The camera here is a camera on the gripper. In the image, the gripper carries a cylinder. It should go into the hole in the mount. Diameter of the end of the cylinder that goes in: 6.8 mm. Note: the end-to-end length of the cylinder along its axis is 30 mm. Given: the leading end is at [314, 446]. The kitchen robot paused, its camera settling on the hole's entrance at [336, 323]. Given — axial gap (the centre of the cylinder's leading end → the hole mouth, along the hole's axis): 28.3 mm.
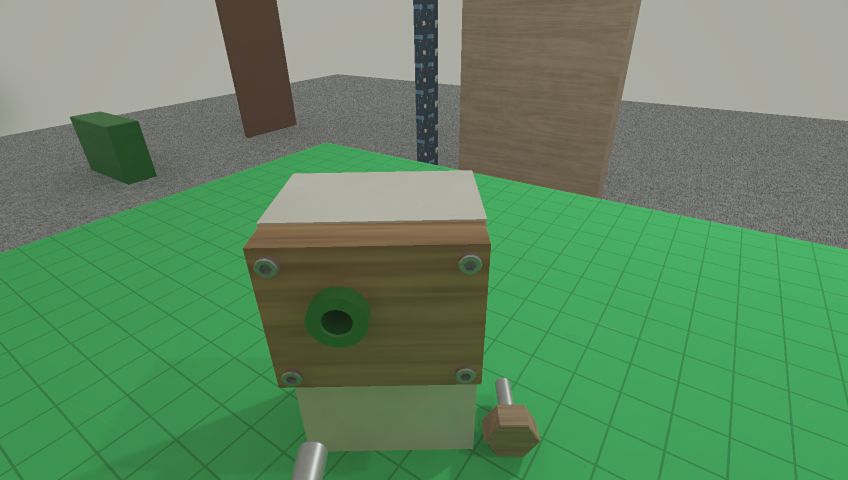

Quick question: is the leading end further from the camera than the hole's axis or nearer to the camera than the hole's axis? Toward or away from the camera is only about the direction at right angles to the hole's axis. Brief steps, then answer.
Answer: Leading end at [314, 446], hole at [336, 323]
Gap along the axis ≈ 28.3 mm
Pushed straight in, it lands at [335, 357]
Its miss has a component of 33.5 px further from the camera
Scale that way ≈ 2.65 px/mm
Offset = 33.5 / 2.65 = 12.6 mm
Answer: further
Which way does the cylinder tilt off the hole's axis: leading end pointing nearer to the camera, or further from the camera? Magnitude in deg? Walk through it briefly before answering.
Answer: If it were straight, the cylinder would be seen about 56° from end-on
It's seen about 58° from end-on
Its tail end leans 58 - 56 = 2° further from the camera, so its leading end points nearer to the camera
Answer: nearer, 2°
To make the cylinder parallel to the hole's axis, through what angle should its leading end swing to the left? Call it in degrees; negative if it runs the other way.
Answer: -1
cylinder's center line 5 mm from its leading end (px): [309, 467]
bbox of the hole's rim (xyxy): [320, 311, 352, 335]
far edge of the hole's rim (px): [333, 335]
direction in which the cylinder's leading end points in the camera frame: [-0.01, -0.52, 0.86]
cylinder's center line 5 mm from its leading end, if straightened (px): [309, 466]
